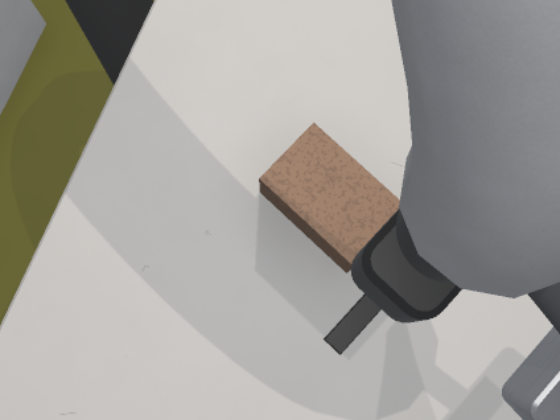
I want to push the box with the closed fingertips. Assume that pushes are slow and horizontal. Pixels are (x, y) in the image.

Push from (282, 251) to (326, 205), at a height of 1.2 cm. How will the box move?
It slides along with almost no turn.
